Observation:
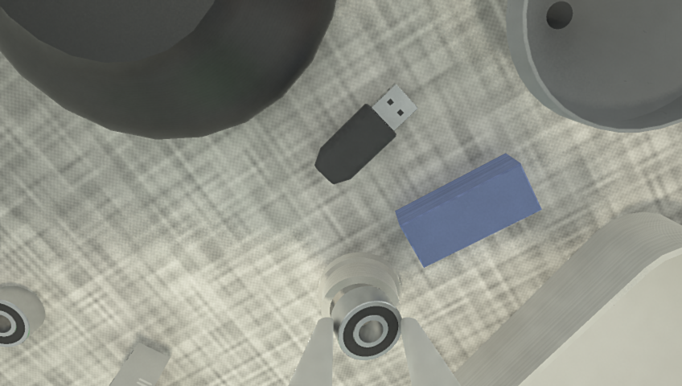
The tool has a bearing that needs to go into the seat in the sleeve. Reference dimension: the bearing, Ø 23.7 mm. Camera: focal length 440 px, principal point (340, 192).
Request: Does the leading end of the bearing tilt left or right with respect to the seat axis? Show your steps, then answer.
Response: Leading end at (362, 315)
10 mm back along its center line: (370, 331)
If it were straight, that would be at (363, 332)
The difference has a component of 7.7 px right
At about 2.9 px/mm, that's 7.7 / 2.9 = 2.7 mm
Its back end leans asin(2.7 / 10) = 16° that way, so its leading end points left
=> Left

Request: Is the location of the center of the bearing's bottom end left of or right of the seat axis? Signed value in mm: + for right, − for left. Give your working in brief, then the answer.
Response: Leading end at (362, 315), seat at (360, 311)
Gap along the axis ≈ 10.6 mm
Pushed straight in, it lands at (360, 299)
Its miss has a component of 0.8 px right
Scale that way ≈ 2.56 px/mm
Offset = 0.8 / 2.56 = 0.3 mm
=> +0.3

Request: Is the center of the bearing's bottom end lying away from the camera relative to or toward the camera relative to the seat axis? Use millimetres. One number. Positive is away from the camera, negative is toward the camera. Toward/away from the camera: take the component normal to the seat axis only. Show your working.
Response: Leading end at (362, 315), seat at (360, 311)
Gap along the axis ≈ 10.6 mm
Pushed straight in, it lands at (360, 299)
Its miss has a component of 11.6 px toward the camera
Scale that way ≈ 2.22 px/mm
Offset = 11.6 / 2.22 = 5.2 mm
=> -5.2

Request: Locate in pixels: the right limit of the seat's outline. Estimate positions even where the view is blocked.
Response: (392, 309)

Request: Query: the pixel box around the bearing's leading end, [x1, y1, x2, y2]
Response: [330, 286, 392, 343]

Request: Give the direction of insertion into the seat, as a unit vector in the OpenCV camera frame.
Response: [0.00, -0.32, 0.95]

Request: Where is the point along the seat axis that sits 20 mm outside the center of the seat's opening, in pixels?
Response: (363, 343)

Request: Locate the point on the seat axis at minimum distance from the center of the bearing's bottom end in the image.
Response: (361, 327)
